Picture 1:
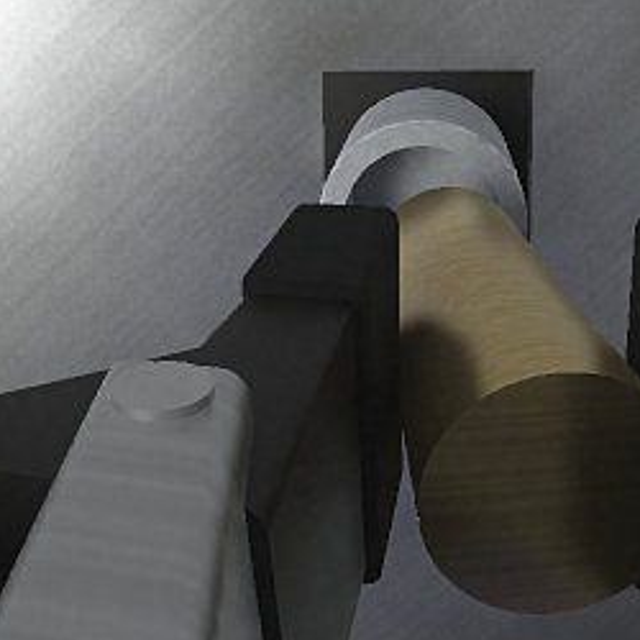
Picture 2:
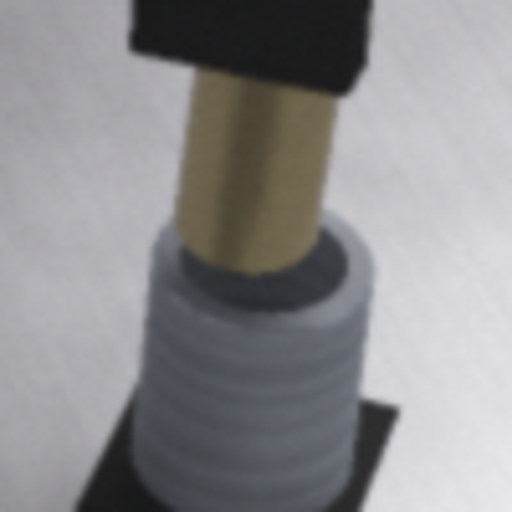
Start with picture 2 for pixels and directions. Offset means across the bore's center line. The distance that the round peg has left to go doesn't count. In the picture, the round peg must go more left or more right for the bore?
More right
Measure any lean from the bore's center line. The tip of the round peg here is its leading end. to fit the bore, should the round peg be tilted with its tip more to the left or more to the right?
right
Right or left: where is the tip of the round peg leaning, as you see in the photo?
left
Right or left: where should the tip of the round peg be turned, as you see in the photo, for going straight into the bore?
right
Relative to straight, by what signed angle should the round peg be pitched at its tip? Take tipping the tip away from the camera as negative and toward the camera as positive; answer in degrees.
+6°
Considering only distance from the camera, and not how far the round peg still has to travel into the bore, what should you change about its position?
Move it farther from the camera
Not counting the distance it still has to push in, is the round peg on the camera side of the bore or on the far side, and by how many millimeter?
On the camera side, 2.4 mm.
